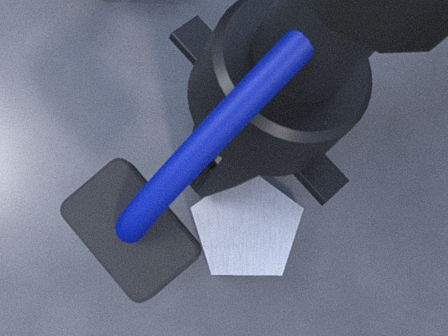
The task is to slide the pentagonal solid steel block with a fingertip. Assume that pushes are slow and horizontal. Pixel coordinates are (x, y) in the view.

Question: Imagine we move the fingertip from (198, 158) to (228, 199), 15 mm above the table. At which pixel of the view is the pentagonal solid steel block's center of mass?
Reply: (246, 227)

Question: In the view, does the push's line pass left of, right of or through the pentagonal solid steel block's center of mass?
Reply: Through it

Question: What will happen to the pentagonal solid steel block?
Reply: It slides along with almost no turn.
